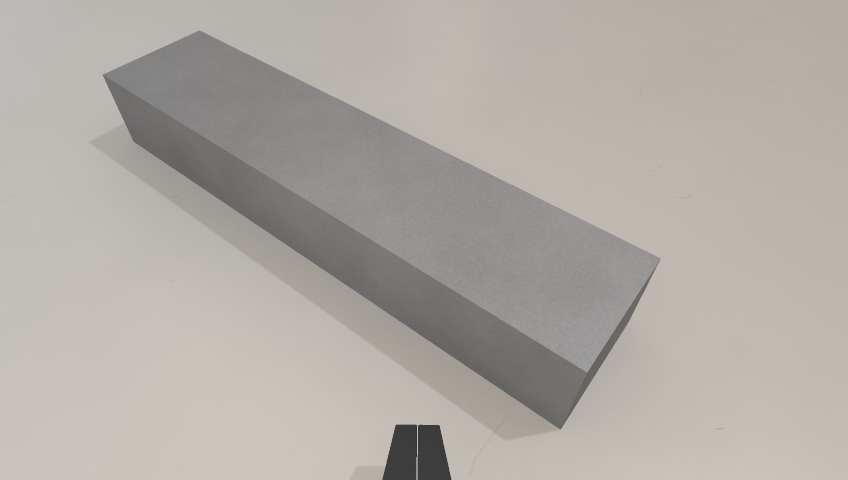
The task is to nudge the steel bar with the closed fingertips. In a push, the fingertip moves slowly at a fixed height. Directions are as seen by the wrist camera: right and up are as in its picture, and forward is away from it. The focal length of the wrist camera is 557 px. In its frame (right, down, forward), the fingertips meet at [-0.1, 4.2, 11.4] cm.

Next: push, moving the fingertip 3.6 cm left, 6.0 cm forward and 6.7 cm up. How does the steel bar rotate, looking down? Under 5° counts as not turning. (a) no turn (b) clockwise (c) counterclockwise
a

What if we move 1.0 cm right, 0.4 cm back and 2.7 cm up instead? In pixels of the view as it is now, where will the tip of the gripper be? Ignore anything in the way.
[468, 316]

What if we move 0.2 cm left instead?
[407, 447]

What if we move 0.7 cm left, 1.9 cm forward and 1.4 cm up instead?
[390, 357]

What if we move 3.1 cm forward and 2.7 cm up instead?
[418, 297]
